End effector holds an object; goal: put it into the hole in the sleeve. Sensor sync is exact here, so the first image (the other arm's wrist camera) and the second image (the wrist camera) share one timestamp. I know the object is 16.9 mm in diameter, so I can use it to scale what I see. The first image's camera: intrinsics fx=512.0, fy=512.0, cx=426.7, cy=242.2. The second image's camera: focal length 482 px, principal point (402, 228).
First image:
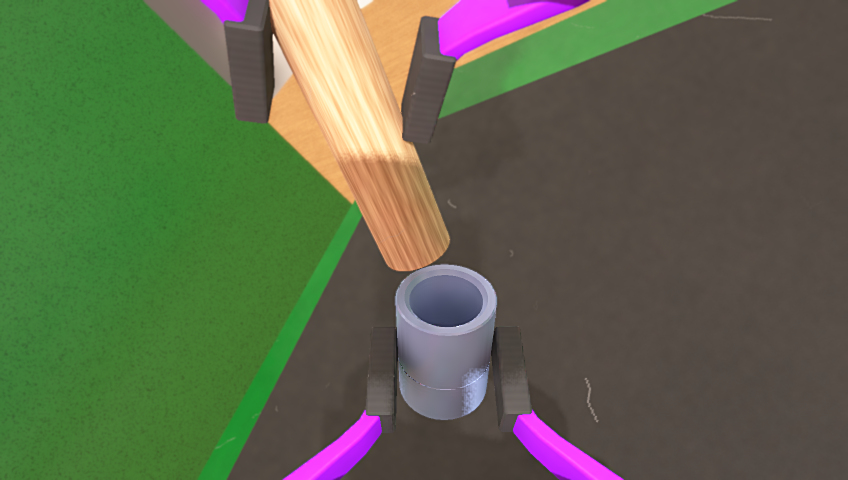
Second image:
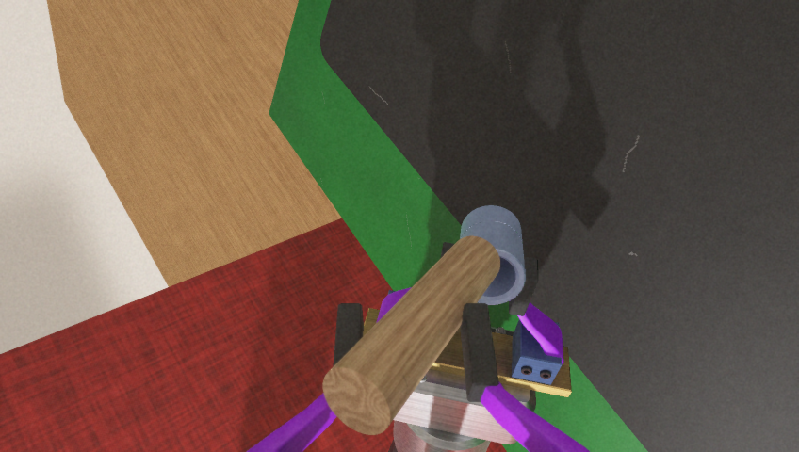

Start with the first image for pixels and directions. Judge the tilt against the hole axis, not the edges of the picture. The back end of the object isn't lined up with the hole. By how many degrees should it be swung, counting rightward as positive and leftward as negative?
+19°
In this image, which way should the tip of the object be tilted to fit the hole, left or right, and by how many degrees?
Left, 19 degrees
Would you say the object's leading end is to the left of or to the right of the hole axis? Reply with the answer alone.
Left
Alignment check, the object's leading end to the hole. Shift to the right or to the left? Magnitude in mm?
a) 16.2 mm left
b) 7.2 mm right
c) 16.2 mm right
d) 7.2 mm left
b
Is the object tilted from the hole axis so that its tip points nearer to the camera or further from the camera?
Nearer
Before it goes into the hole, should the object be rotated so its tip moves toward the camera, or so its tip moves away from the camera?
It should be rotated so its tip moves away from the camera.
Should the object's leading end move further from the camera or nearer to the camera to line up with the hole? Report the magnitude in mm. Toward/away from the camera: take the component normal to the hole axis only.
Nearer, 10.4 mm
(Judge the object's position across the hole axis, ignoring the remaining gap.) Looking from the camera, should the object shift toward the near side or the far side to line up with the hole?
Near side
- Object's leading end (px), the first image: (417, 248)
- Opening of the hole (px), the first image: (446, 296)
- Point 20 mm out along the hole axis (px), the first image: (448, 228)
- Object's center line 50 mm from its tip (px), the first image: (330, 50)
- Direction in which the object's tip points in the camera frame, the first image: [0.33, 0.77, 0.54]
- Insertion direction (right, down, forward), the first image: [0.00, 0.79, 0.61]
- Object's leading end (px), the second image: (475, 259)
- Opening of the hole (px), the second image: (490, 278)
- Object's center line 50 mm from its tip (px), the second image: (403, 344)
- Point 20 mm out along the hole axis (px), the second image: (489, 315)
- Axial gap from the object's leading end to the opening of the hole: 6.2 mm
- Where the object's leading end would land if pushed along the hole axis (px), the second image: (476, 249)
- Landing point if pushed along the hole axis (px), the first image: (417, 267)
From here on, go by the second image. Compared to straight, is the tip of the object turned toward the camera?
No
